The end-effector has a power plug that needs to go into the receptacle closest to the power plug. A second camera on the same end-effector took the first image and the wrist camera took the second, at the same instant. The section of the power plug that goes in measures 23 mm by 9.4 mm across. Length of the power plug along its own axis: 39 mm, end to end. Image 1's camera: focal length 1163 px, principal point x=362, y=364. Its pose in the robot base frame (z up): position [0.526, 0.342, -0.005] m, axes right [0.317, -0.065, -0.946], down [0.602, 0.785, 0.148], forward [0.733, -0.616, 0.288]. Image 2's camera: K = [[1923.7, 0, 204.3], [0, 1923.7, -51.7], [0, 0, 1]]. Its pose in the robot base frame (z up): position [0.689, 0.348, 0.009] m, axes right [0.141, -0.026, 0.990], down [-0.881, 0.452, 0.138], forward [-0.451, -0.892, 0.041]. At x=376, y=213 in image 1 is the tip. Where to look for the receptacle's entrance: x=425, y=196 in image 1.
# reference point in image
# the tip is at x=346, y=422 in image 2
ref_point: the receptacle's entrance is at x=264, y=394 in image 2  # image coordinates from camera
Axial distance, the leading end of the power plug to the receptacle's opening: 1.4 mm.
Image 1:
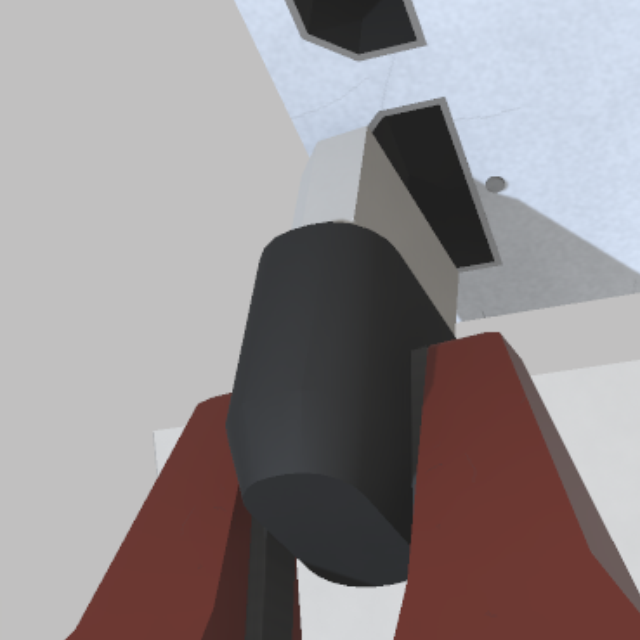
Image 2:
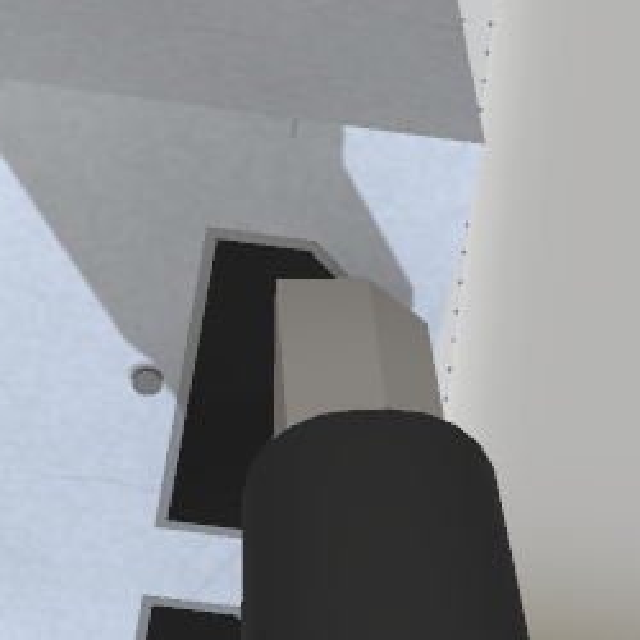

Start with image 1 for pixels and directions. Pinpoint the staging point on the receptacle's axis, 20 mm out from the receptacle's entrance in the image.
x=418, y=341
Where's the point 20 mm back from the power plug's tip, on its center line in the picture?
x=357, y=360
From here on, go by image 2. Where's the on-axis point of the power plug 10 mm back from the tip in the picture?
x=359, y=536
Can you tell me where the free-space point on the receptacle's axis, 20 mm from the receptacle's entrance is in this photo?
x=265, y=634
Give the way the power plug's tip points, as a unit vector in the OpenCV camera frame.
[-0.01, -0.46, 0.89]
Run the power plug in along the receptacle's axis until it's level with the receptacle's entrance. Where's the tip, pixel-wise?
x=346, y=408
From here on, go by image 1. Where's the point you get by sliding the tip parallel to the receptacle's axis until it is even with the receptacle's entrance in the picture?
x=377, y=204
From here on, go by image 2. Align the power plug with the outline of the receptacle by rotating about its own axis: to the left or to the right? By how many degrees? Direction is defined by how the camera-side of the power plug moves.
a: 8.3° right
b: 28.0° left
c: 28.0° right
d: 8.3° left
a
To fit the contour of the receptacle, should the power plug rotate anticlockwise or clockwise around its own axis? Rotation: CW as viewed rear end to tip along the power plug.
Clockwise
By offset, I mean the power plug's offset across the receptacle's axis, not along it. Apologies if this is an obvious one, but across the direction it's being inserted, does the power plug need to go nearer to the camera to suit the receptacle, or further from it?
nearer
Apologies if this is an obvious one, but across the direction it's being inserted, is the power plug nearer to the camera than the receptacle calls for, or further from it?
further
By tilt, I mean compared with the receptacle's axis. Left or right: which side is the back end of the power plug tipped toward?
Right
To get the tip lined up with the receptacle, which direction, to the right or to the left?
Left
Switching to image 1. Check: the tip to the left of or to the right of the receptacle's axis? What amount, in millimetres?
Left, 5.1 mm
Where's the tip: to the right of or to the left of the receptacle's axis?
Left
